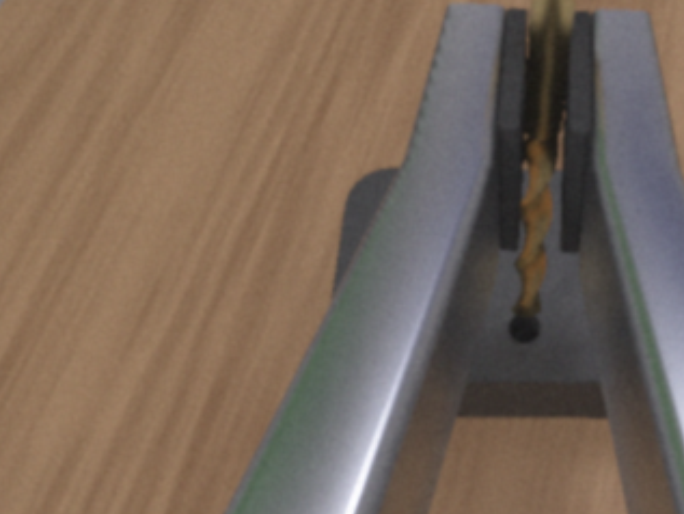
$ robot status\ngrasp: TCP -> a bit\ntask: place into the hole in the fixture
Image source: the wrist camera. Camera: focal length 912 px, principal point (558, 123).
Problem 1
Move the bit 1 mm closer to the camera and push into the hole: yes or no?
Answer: No. Swing the bit's rear end 2° left and 12° closer to the camera, pivoting on its bottom. Then make that move, and guide it straight in.
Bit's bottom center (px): (525, 310)
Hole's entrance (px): (524, 327)
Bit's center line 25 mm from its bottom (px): (535, 207)
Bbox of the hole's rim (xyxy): [508, 312, 540, 343]
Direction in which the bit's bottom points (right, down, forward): [-0.07, 0.70, 0.71]
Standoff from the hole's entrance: 4 mm
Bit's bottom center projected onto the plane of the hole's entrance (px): (525, 319)
